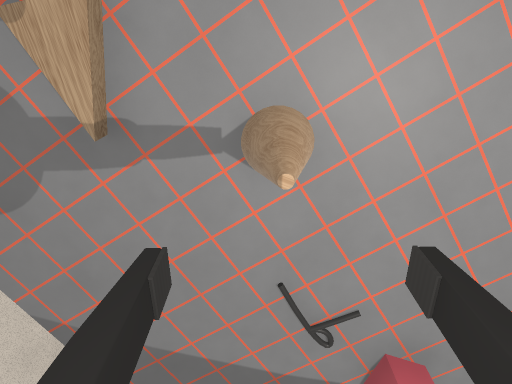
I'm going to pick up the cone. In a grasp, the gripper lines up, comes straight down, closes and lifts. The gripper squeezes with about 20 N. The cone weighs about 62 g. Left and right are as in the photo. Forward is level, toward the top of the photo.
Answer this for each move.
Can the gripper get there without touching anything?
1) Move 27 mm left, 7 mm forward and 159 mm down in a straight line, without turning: No.
